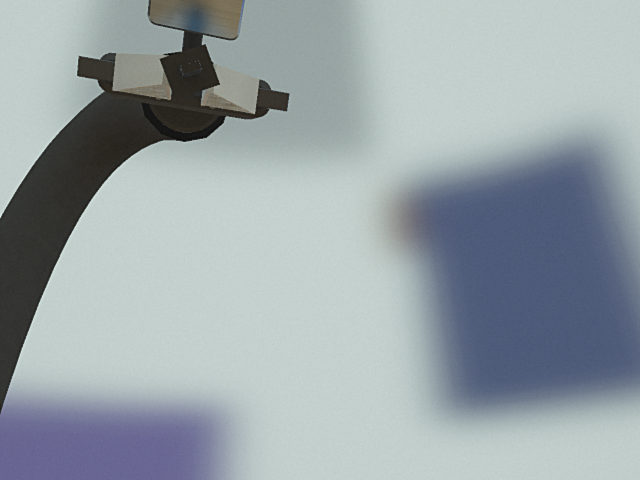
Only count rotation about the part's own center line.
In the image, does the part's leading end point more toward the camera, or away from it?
toward
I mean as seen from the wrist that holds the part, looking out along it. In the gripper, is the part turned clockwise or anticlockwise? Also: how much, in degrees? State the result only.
clockwise, 28 degrees
